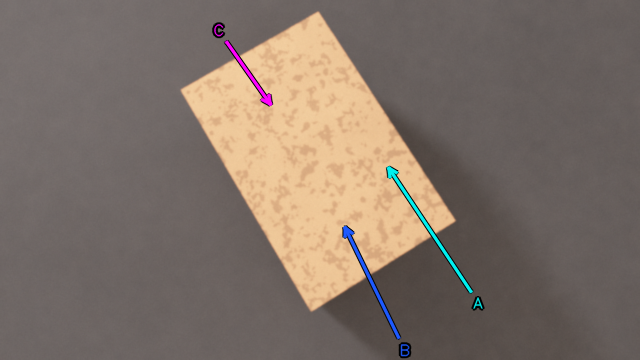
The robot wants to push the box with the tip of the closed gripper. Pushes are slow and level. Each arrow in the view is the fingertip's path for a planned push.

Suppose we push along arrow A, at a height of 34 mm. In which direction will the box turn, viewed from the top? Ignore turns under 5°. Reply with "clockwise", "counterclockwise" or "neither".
counterclockwise
